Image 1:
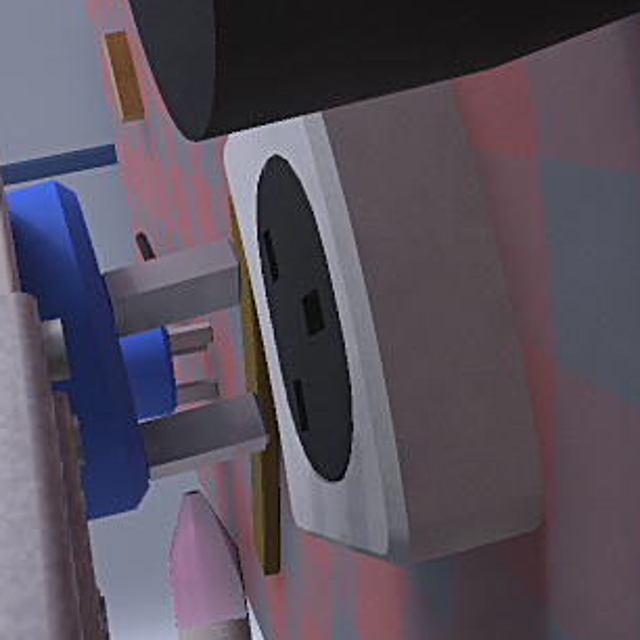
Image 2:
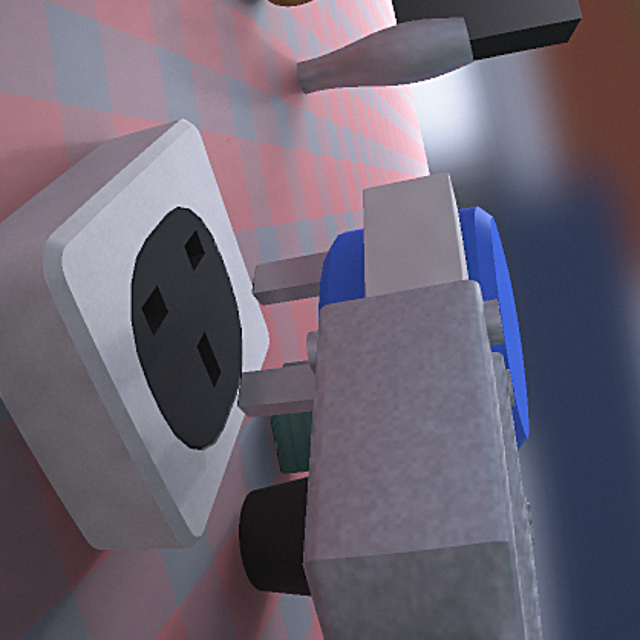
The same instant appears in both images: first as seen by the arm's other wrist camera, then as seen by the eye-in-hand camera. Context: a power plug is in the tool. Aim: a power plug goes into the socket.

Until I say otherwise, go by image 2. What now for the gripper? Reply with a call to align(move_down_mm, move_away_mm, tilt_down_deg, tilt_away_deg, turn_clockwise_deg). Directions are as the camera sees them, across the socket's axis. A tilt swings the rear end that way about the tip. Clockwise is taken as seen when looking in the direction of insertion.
align(-9.1, -7.8, -1, 5, 26)
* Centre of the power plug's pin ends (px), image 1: [237, 306]
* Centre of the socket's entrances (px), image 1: [300, 321]
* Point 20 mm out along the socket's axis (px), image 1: [158, 349]
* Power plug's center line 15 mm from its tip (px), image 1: [121, 339]
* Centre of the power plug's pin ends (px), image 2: [272, 364]
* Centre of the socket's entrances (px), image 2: [195, 324]
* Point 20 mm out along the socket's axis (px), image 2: [303, 306]
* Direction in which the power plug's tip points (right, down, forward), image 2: [-0.94, 0.18, 0.30]
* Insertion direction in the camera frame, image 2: [-0.96, 0.19, 0.23]
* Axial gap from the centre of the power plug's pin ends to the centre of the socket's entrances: 10.4 mm
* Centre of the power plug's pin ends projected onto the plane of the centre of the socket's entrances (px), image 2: [220, 371]
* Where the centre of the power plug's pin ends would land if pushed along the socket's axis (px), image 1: [316, 290]
